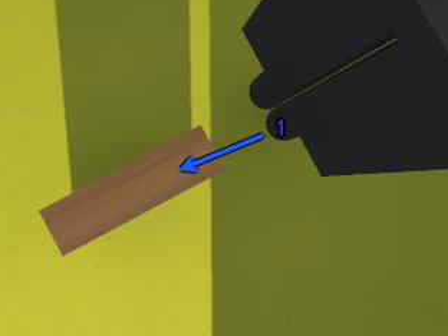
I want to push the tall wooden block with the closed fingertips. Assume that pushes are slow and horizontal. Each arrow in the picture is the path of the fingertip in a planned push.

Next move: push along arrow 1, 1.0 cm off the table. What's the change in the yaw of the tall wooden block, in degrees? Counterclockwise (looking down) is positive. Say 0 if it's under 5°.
0
